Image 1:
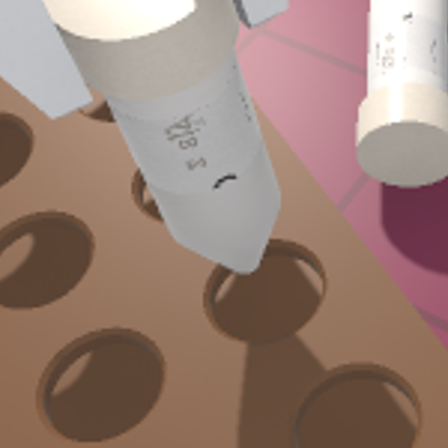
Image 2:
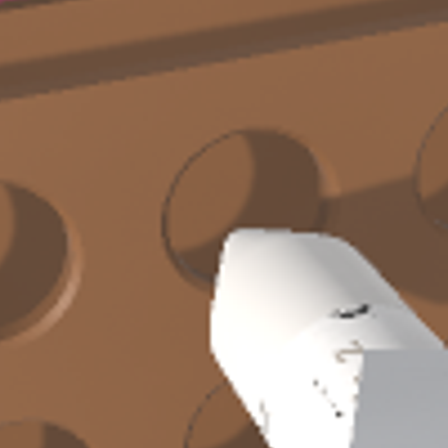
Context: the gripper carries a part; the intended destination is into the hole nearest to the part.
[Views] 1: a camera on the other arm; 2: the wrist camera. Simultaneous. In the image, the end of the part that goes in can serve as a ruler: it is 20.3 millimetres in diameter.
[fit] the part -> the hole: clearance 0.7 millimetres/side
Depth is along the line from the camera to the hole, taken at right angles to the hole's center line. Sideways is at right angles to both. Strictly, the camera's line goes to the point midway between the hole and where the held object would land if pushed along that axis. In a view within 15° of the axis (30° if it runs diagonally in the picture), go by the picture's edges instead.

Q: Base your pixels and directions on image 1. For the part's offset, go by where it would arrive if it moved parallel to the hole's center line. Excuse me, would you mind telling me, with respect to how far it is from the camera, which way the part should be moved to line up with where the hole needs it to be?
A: Nearer the camera
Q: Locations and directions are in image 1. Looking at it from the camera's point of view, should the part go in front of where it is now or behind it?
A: front
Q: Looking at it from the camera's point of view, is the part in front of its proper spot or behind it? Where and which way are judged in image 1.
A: behind
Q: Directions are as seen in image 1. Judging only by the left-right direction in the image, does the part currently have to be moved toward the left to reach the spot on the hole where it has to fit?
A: No
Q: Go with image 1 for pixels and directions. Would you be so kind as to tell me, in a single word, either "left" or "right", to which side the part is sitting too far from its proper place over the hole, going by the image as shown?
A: left
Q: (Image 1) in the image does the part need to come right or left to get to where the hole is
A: right
